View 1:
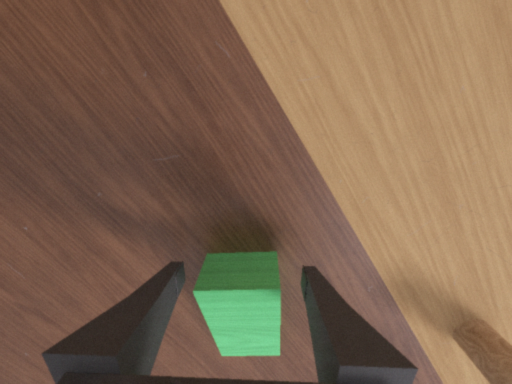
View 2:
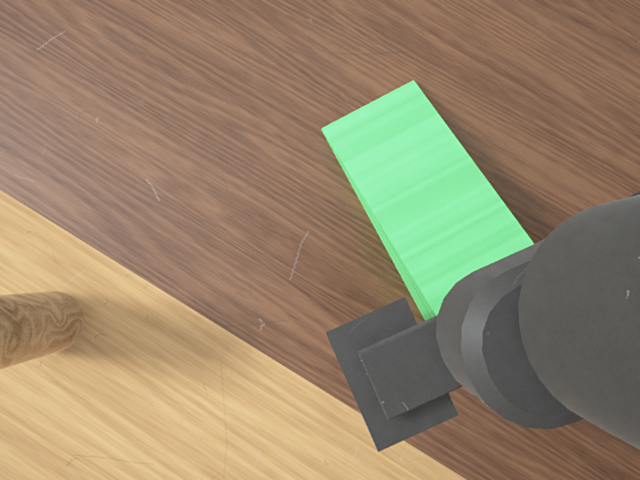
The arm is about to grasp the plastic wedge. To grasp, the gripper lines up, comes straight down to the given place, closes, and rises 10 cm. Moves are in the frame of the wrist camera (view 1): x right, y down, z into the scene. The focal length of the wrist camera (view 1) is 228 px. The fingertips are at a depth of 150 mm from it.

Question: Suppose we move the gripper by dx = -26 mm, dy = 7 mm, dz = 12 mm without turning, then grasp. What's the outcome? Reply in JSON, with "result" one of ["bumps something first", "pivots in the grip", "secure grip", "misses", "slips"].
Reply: {"result": "bumps something first"}
